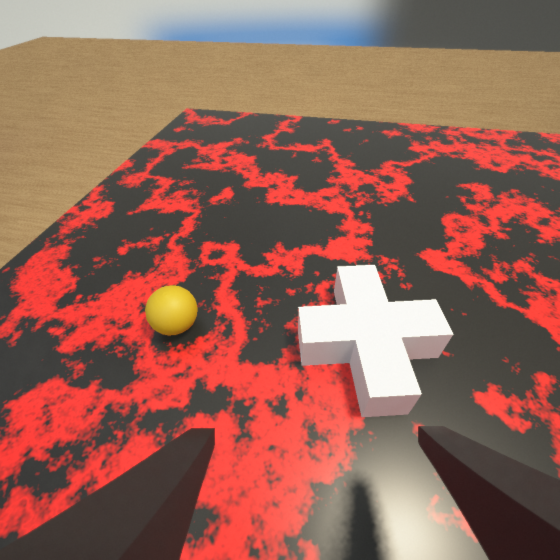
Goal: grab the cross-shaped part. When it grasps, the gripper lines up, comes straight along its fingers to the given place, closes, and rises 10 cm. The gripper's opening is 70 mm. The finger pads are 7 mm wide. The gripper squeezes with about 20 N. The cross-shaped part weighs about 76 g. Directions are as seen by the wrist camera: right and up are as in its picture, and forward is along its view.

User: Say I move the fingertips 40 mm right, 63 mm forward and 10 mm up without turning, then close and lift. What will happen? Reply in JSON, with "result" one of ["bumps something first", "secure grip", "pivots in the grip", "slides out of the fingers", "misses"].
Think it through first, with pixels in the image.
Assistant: Open fingertips: [312, 361] and [442, 359]
Their height above the table: 14 mm
Way in: clear.
The fingers overlap it by 18 mm from their tips.
Width at the pads: 24 mm
Once gripped, the pads press on it head-on.
Weight: about 76 g
Center of mass: [368, 332]
The pads can hold that.
Answer: {"result": "secure grip"}
